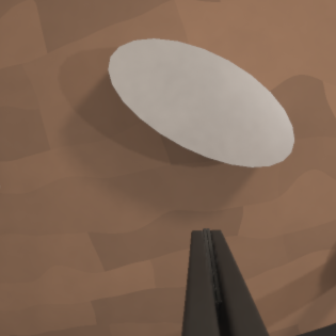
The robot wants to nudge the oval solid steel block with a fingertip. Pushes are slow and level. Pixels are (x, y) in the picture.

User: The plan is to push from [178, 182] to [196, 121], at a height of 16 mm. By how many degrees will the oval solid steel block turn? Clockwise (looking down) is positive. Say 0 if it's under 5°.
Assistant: 0
